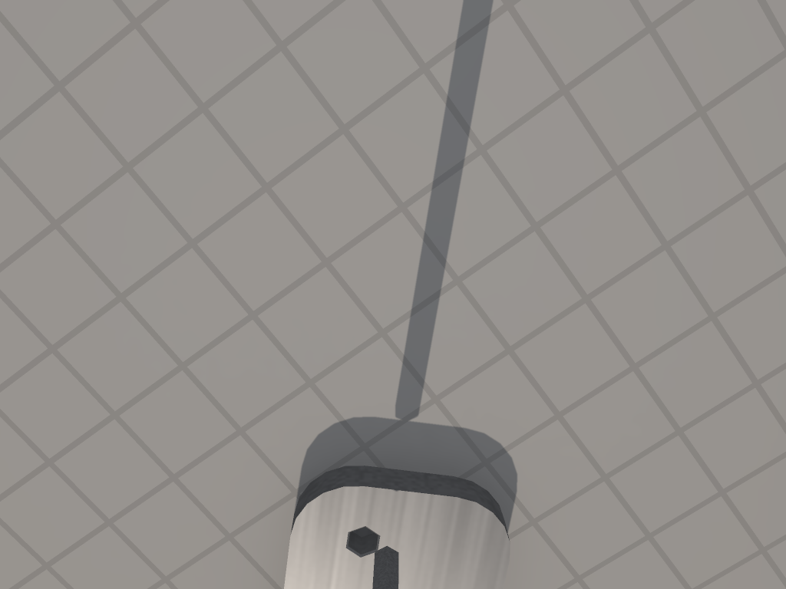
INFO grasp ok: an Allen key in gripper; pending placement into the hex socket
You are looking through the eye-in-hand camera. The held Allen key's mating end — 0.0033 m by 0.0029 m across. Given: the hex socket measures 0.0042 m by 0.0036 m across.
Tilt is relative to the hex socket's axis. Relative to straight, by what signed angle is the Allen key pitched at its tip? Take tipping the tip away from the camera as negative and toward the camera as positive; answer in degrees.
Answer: -7°
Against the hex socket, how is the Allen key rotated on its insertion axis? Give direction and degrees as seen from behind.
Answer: Anticlockwise 7°
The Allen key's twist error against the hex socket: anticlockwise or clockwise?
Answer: The twist error is anticlockwise.
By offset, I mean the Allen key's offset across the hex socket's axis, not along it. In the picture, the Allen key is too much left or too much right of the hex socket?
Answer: Too much right
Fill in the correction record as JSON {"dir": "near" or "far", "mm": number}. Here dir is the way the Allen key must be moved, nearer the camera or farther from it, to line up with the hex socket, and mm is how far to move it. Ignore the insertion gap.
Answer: {"dir": "far", "mm": 1}
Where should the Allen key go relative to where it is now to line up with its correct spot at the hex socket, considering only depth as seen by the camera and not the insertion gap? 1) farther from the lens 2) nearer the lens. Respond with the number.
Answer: 1
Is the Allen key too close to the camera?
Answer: Yes.
